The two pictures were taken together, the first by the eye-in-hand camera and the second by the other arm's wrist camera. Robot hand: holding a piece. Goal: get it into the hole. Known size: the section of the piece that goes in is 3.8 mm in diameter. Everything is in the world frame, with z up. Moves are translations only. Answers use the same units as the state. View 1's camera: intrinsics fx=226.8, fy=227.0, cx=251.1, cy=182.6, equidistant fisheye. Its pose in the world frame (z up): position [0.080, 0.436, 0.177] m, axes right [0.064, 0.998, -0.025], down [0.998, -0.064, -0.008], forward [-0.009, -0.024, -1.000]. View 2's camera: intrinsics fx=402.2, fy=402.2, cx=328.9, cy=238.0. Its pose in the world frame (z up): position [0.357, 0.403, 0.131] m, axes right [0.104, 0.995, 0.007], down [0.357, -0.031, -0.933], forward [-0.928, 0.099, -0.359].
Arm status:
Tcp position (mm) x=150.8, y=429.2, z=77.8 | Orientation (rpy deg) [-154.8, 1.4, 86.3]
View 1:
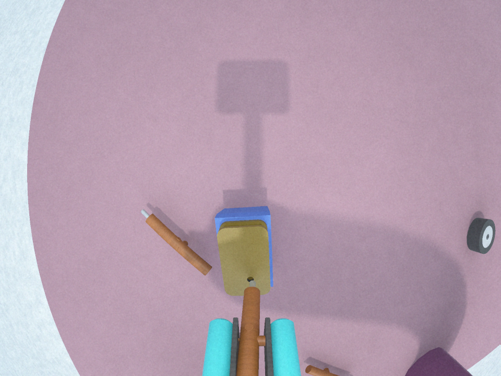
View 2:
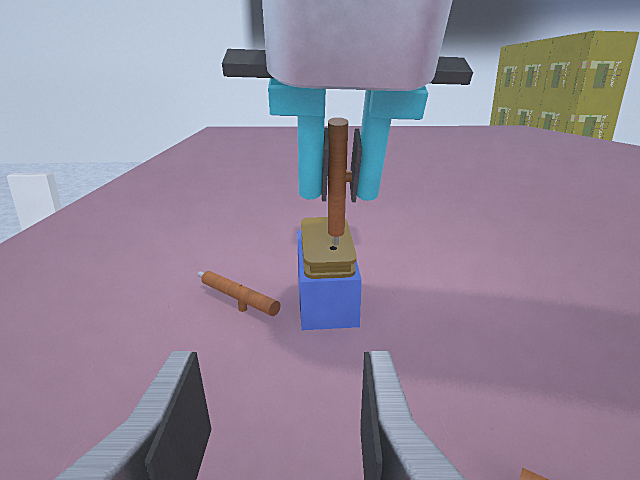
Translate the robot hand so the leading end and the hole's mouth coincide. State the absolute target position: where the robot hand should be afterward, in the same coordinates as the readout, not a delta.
x=150.0, y=427.8, z=74.7
